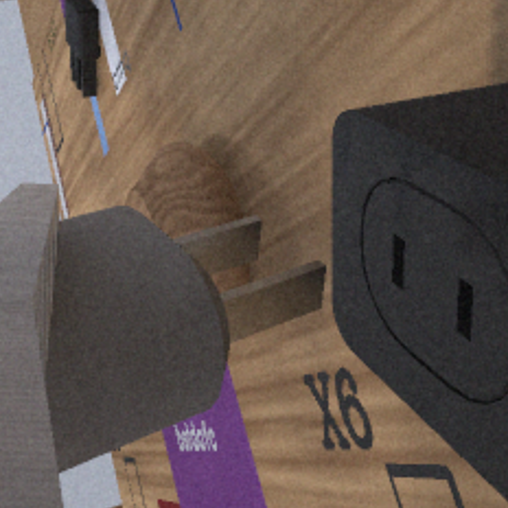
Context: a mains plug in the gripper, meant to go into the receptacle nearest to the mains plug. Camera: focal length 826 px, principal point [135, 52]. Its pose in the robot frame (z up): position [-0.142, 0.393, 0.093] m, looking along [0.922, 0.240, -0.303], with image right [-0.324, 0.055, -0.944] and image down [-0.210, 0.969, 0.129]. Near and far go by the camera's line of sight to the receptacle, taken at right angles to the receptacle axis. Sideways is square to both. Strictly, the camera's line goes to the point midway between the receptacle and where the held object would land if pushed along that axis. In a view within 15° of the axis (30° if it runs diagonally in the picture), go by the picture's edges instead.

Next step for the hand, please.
Tilt the mains plug's back end 5° up in the image and 11° away from the camera, pivoting on its tip. Turn it 6° counterclockwise, as seen from its back end. Move the mains plug 7.1 mm down in the image and 9.6 mm toward the camera. Then guide it straight in.

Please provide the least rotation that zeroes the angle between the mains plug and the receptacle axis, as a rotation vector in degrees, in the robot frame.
[-2, 12, 0]

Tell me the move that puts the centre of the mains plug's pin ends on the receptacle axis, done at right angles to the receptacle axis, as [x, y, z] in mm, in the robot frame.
[-11.9, 0.7, 0.0]

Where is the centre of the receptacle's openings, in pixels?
[429, 284]

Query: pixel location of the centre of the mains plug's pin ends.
[288, 259]

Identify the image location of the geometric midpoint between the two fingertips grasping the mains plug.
[41, 303]

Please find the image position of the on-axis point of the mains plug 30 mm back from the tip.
[89, 325]

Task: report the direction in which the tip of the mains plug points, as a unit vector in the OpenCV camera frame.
[0.86, -0.13, 0.50]

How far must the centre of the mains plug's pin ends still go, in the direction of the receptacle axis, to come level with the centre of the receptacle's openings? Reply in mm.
13.2 mm

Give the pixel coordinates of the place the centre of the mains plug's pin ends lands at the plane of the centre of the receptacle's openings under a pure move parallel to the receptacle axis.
[373, 239]

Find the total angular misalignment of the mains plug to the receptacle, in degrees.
12°
